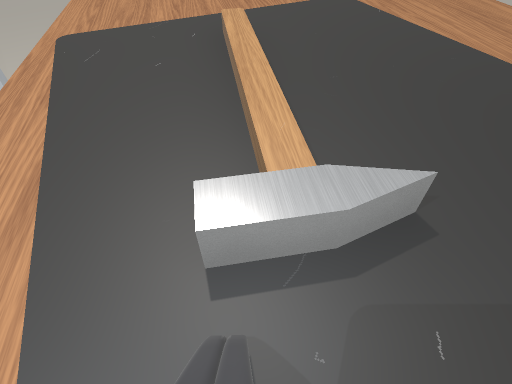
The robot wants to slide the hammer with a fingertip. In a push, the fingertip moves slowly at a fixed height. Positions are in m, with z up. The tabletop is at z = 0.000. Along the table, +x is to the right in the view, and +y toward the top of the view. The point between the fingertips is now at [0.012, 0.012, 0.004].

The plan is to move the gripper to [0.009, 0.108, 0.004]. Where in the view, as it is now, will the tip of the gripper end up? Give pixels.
[233, 154]

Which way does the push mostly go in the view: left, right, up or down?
up

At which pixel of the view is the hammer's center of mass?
[284, 179]

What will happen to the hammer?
It slides, and turns clockwise by about 50° (seen from above).

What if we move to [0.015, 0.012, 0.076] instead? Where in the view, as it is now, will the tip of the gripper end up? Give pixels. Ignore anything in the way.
[206, 187]

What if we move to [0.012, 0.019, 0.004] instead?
[228, 320]
